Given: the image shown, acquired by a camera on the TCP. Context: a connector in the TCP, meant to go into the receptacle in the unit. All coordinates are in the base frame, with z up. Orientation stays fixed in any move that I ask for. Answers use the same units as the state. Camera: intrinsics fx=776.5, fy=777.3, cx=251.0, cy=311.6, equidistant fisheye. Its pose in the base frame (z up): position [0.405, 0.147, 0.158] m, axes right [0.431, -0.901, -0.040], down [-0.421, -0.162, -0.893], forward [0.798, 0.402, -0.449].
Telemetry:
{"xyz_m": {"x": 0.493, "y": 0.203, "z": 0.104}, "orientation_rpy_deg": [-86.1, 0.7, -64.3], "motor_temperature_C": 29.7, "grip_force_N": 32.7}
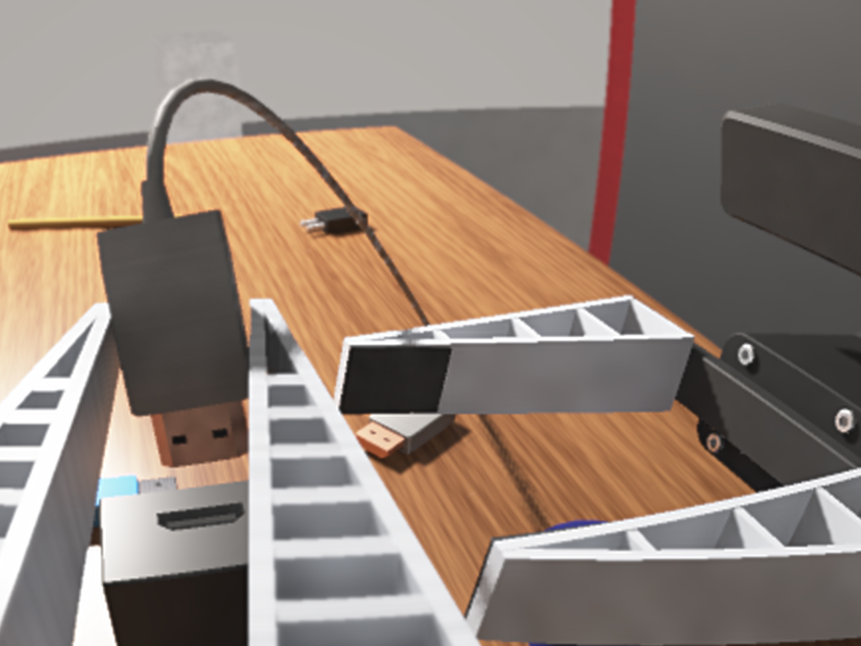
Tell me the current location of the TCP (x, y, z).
{"x": 0.493, "y": 0.203, "z": 0.104}
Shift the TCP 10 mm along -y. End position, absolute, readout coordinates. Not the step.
{"x": 0.493, "y": 0.193, "z": 0.104}
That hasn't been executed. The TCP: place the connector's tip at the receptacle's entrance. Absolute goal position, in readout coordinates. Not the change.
{"x": 0.493, "y": 0.205, "z": 0.092}
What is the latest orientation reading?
[-86.1, 0.7, -64.3]
